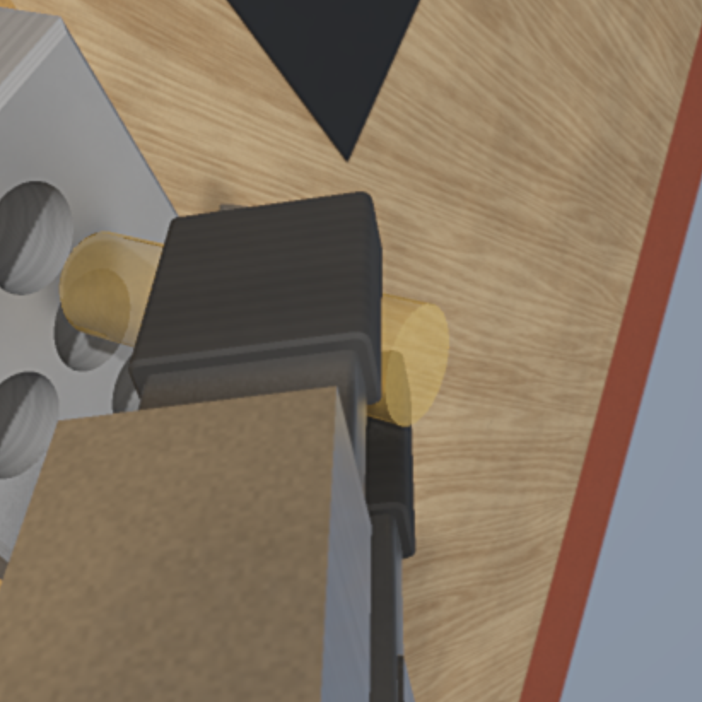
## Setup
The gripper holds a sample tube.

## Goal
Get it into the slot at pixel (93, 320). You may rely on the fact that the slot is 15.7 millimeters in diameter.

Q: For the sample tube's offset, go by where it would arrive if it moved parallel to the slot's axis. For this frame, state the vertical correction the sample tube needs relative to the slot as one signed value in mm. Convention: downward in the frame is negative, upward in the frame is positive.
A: -5.5 mm
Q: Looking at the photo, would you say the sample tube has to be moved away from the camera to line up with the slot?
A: Yes
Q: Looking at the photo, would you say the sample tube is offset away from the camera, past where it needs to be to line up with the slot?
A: No
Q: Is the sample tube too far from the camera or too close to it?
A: Too close to the camera, by 4.0 mm.
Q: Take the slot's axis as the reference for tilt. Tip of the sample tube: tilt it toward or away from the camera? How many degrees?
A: Toward, 3°
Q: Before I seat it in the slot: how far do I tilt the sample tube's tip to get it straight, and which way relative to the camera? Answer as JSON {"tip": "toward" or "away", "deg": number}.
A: {"tip": "toward", "deg": 3}
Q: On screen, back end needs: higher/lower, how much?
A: Lower, 2°
